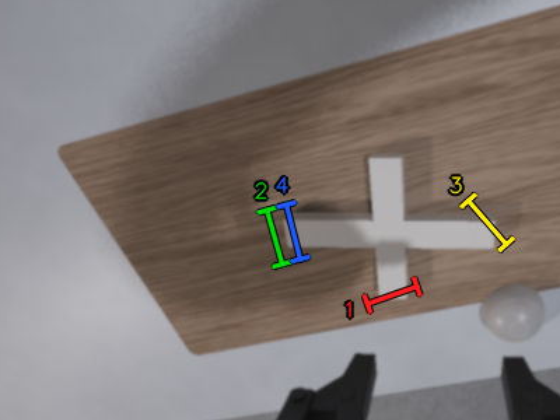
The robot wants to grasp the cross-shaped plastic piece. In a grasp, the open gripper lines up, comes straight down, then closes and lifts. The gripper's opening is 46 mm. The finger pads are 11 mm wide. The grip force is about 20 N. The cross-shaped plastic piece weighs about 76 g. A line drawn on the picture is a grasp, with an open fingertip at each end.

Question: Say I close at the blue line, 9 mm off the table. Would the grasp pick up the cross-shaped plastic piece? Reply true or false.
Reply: true
